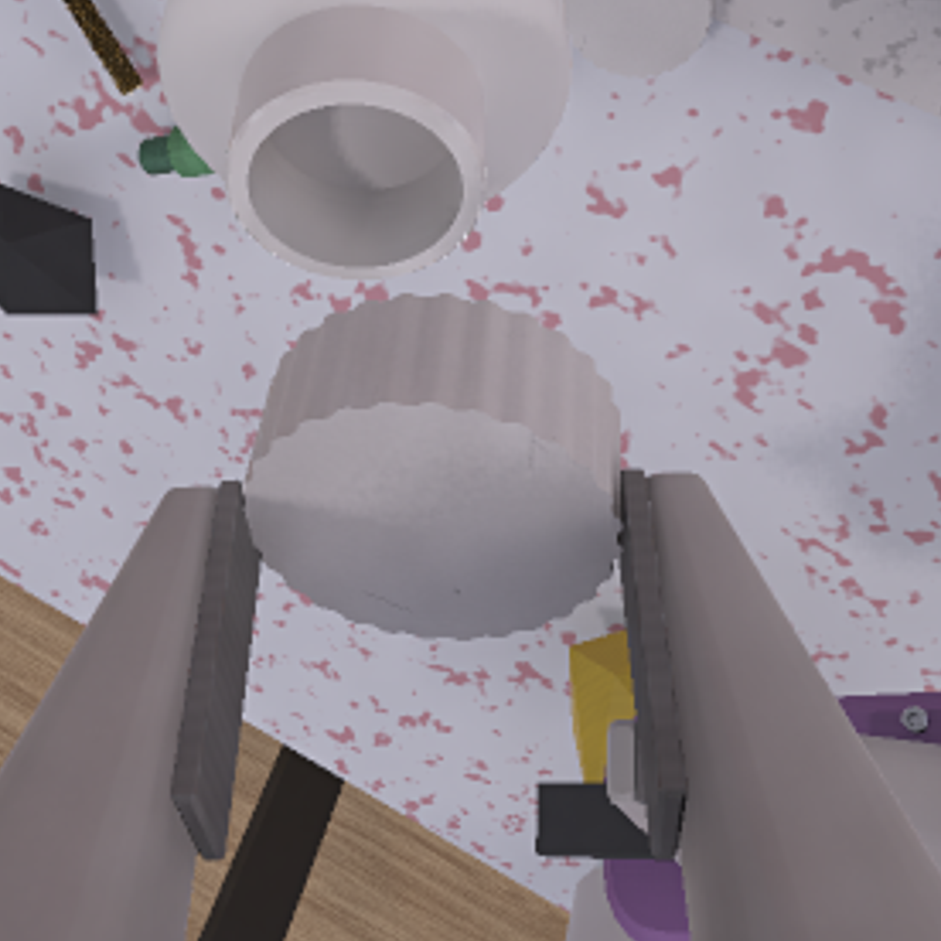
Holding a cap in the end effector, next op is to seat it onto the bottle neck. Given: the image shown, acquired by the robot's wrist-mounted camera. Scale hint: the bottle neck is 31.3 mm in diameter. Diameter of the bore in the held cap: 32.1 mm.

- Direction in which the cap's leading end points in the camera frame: [0.12, -0.65, 0.75]
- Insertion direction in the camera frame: [0.03, -0.70, 0.72]
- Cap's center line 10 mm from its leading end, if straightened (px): (442, 504)
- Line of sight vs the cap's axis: 49°
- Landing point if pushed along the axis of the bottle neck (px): (443, 214)
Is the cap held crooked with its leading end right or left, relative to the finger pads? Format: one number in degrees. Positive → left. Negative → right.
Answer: -5
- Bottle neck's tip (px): (355, 190)
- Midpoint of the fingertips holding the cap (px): (433, 510)
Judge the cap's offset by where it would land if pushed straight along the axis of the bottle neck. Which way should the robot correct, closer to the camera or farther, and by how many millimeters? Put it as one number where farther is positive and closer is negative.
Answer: -3.2 mm
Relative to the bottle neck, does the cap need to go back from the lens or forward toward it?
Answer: Forward toward the lens, 3.2 mm.
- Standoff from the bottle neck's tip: 31.9 mm
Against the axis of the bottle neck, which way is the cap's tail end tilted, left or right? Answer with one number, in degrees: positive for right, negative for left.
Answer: -5
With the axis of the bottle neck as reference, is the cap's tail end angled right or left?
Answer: Left
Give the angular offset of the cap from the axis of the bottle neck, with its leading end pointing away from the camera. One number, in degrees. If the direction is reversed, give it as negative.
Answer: 3
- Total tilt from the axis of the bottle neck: 6°
